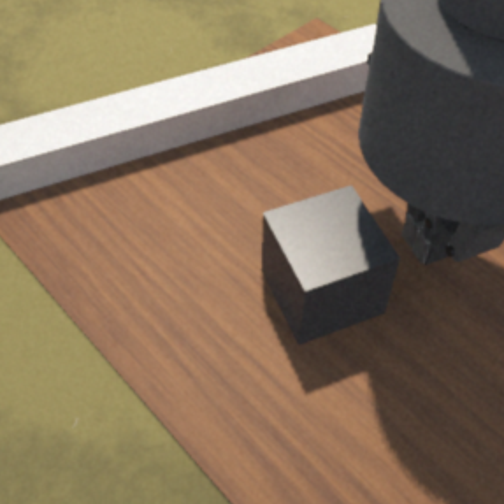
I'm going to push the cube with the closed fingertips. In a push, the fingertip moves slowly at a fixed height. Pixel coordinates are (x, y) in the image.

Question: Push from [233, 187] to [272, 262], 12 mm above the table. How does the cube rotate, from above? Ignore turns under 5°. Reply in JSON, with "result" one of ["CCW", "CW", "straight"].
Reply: {"result": "CCW"}
